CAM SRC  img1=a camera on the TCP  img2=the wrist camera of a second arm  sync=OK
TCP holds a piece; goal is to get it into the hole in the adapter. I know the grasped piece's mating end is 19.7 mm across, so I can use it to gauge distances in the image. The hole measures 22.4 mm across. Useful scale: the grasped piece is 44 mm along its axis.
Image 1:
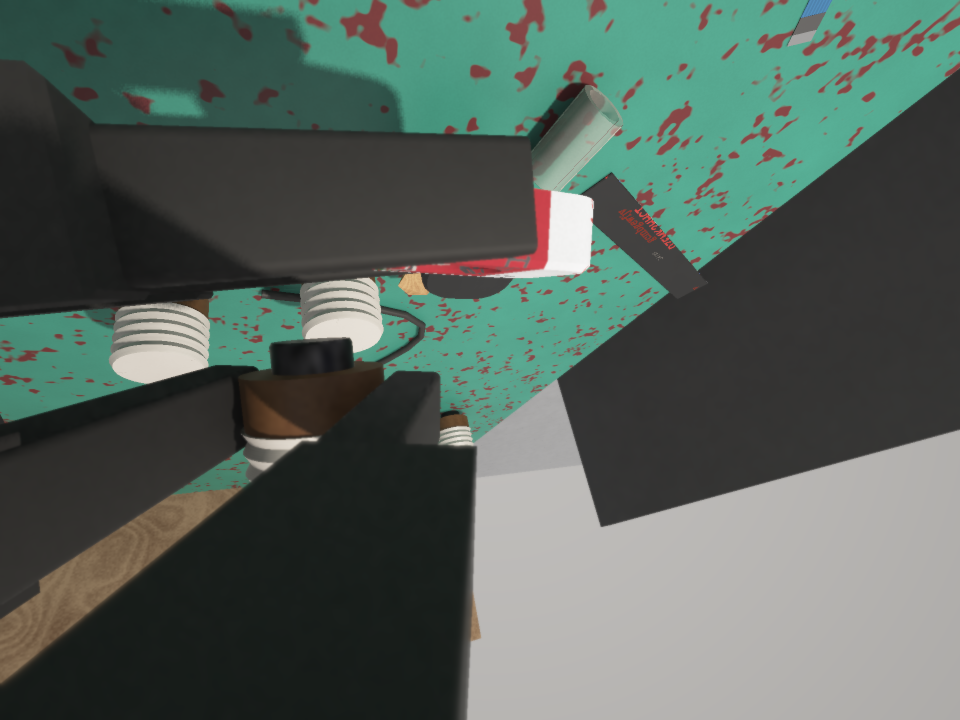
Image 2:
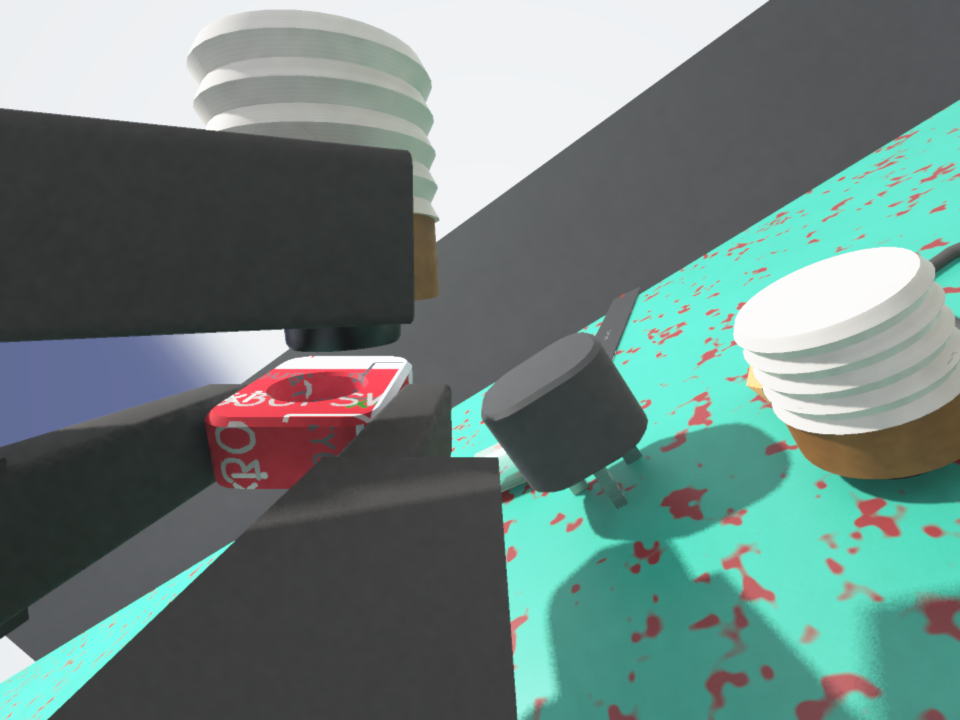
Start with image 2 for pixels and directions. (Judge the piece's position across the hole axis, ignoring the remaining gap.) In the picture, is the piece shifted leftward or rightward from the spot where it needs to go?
It's shifted rightward.

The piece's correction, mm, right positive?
-6.1 mm

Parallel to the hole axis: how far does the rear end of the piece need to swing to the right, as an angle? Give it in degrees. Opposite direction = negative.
+0.8

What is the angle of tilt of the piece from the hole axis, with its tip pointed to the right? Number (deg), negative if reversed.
+0.8

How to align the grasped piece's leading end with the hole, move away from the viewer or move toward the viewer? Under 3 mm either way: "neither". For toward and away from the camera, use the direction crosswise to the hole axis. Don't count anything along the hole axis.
away

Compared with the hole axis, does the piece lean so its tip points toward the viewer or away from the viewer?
toward

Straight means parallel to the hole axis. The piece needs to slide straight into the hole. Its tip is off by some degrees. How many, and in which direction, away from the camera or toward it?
4.7 degrees, toward the camera.
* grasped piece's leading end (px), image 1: x=311, y=340
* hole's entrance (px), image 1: x=450, y=269
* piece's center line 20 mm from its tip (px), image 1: x=319, y=417
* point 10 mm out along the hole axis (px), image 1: x=449, y=311
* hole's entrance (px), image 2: x=318, y=385
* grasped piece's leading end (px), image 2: x=345, y=342
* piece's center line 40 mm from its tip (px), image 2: x=320, y=96
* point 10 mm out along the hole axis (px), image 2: x=314, y=347
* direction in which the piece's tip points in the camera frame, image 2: [0.04, 0.98, 0.20]
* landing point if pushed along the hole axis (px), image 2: x=353, y=436
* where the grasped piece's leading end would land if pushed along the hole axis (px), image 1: x=310, y=266

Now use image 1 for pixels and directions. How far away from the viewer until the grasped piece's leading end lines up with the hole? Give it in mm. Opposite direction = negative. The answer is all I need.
-11.8

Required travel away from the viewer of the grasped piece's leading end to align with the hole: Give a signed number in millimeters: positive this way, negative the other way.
-11.8
